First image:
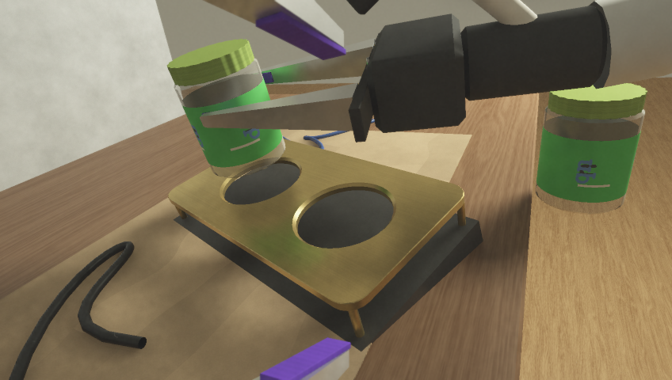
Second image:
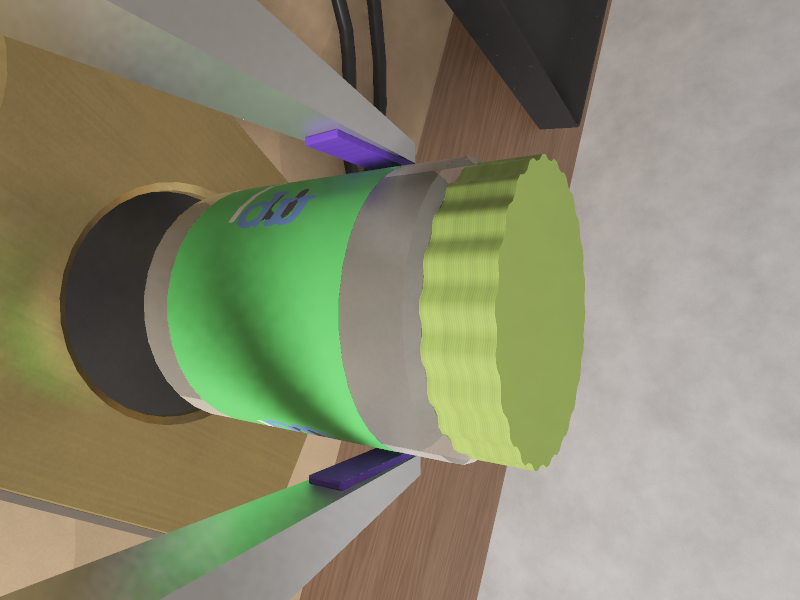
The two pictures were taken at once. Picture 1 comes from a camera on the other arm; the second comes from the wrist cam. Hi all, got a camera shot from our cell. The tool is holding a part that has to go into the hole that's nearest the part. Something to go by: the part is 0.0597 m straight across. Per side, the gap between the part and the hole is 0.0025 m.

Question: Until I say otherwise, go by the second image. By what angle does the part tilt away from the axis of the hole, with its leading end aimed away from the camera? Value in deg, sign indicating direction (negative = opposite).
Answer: 0
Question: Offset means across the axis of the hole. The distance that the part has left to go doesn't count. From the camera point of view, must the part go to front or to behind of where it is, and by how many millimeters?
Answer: To front, 2.7 mm
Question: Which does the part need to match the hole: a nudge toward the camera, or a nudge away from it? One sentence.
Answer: It needs a nudge toward the camera.
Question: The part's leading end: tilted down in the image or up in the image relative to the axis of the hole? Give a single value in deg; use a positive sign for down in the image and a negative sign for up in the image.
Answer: 0
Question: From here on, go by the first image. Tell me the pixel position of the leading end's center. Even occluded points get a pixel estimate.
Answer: [249, 158]
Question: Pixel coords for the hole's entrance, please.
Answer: [260, 179]
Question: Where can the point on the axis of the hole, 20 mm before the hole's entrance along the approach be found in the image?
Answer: [252, 157]
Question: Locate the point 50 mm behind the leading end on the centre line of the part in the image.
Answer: [226, 98]
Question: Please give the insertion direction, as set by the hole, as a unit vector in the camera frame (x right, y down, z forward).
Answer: [0.23, 0.82, 0.53]
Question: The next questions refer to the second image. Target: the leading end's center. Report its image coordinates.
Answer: [244, 304]
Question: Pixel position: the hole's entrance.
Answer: [191, 303]
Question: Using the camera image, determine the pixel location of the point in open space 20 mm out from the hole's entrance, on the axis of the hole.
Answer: [237, 304]
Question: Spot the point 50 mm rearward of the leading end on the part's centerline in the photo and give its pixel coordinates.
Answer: [400, 308]
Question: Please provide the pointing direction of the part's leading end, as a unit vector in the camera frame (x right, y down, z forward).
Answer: [-0.85, -0.01, 0.53]
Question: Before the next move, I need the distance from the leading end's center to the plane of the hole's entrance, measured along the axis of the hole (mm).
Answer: 19.6 mm
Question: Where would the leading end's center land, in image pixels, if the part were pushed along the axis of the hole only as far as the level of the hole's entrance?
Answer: [199, 303]
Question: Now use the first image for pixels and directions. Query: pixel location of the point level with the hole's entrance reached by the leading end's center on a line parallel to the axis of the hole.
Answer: [257, 179]
